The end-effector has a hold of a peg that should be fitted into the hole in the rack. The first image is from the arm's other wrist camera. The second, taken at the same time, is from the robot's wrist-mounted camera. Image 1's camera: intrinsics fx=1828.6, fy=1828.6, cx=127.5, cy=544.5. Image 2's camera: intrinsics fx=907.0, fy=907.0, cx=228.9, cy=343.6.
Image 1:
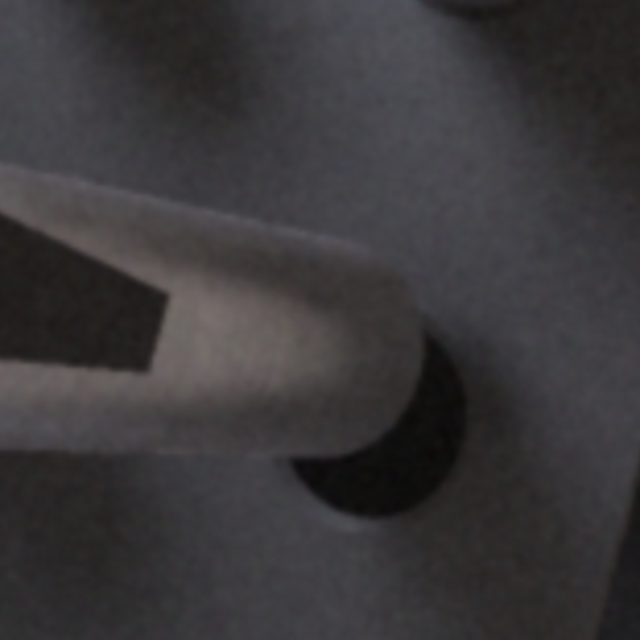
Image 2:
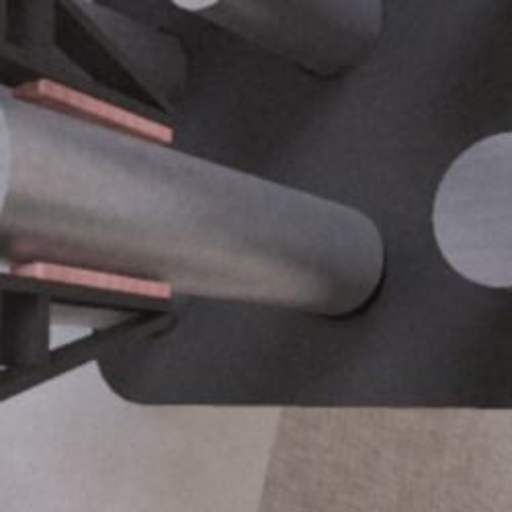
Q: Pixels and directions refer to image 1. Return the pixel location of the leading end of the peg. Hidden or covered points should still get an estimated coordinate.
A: (325, 349)

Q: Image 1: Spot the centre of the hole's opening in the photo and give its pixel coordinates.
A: (367, 416)

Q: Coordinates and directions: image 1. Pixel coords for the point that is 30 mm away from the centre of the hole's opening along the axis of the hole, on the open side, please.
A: (189, 406)

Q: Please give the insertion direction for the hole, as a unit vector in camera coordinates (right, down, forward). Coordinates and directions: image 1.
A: [0.56, -0.03, 0.83]

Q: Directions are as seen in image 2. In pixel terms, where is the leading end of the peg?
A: (335, 260)

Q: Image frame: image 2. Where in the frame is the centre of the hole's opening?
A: (339, 270)

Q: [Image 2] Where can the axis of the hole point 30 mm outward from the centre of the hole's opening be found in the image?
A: (237, 253)

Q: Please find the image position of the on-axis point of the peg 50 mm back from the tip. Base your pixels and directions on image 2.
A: (124, 211)

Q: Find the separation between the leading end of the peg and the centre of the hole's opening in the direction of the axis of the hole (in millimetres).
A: 10 mm

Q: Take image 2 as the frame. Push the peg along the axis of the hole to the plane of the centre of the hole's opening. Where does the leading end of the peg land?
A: (365, 266)

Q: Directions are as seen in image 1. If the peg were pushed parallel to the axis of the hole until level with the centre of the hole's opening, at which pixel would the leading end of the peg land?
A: (378, 355)

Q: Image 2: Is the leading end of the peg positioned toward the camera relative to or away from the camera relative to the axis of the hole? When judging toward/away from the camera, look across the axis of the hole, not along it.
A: toward

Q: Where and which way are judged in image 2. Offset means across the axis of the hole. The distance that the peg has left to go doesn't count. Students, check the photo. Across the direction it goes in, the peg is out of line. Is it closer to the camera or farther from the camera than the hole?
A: Closer

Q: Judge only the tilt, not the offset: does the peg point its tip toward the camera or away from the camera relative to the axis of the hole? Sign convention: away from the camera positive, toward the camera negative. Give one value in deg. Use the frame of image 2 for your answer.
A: 0

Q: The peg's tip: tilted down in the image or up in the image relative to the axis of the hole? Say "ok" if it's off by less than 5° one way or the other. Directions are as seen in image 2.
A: ok

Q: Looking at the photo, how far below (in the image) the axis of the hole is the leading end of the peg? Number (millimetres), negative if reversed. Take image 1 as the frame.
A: -5

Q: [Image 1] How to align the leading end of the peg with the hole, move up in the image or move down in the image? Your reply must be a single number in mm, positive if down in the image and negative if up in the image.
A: 5
